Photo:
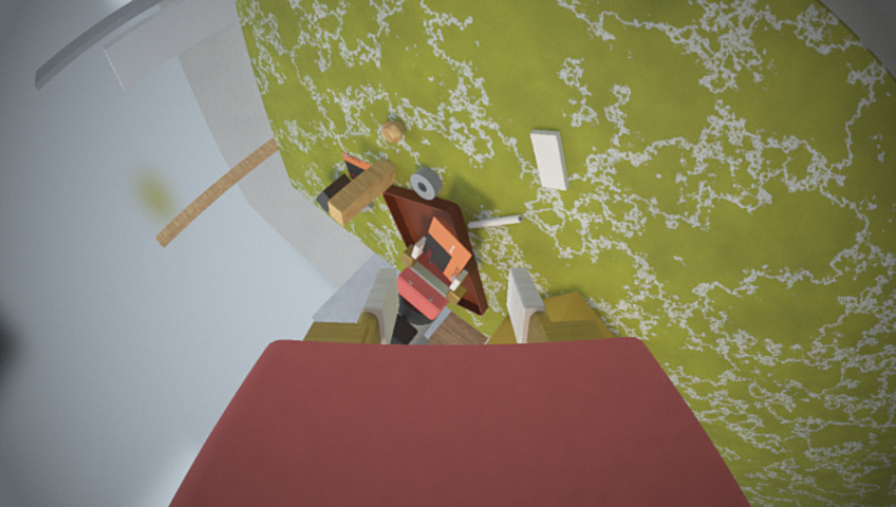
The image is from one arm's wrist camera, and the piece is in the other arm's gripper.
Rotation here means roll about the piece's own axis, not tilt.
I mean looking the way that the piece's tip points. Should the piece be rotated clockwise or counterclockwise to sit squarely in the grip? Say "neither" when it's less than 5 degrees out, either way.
clockwise
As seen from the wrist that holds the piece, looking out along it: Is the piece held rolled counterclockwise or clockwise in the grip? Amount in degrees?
counterclockwise, 7 degrees
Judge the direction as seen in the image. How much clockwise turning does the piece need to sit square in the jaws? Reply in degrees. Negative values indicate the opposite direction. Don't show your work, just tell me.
-7
